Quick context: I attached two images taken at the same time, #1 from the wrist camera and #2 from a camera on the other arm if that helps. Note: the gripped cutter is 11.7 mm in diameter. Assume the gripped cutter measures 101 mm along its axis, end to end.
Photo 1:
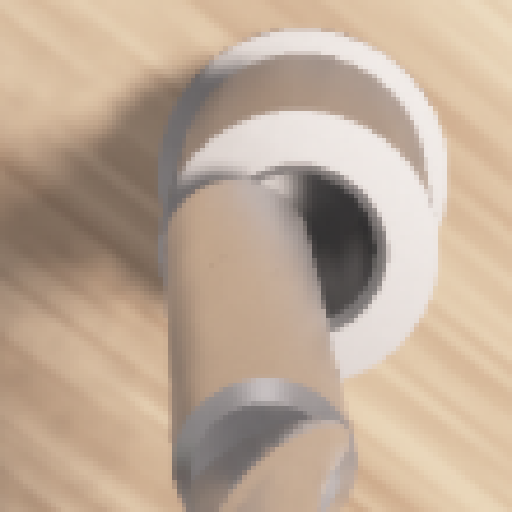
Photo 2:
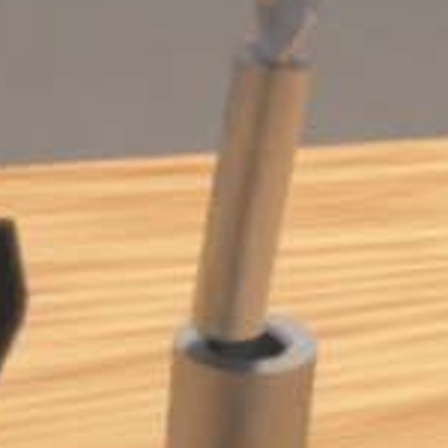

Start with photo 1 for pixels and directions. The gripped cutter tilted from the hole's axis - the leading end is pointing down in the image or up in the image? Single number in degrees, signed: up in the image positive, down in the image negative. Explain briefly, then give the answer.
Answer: Leading end at (236, 246)
50 mm back along its center line: (270, 503)
If it were straight, that would be at (201, 463)
The difference has a component of 42.1 px down in the image
At about 15.55 px/mm, that's 42.1 / 15.55 = 2.7 mm
Its rear end leans asin(2.7 / 50) = 3° that way, so its leading end points up in the image
So: 3
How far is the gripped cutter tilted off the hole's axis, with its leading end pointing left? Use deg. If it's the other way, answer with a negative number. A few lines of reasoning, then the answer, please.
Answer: Leading end at (236, 246)
50 mm back along its center line: (270, 503)
If it were straight, that would be at (201, 463)
The difference has a component of 67.5 px right
At about 16.68 px/mm, that's 67.5 / 16.68 = 4.0 mm
Its rear end leans asin(4.0 / 50) = 5° that way, so its leading end points left
So: 5
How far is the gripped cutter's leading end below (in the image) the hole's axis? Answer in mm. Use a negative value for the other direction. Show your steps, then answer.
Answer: Leading end at (236, 246), hole at (298, 252)
Gap along the axis ≈ 3.2 mm
Pushed straight in, it lands at (237, 236)
Its miss has a component of 16.7 px up in the image
Scale that way ≈ 12.01 px/mm
Offset = 16.7 / 12.01 = 1.4 mm
So: -1.4
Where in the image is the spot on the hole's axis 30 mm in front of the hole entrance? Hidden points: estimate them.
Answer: (292, 365)
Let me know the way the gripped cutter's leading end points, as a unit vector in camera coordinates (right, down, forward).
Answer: [-0.08, -0.51, 0.85]
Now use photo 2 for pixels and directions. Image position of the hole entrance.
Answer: (246, 339)
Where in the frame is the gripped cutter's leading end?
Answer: (224, 330)
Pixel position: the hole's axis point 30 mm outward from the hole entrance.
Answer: (261, 164)
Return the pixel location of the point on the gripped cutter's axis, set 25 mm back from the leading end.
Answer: (251, 181)
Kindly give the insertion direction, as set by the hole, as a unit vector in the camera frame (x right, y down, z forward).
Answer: [-0.13, 0.94, 0.32]
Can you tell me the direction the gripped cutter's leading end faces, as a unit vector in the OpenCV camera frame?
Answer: [-0.21, 0.94, 0.26]
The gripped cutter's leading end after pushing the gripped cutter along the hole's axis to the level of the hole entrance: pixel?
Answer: (223, 349)
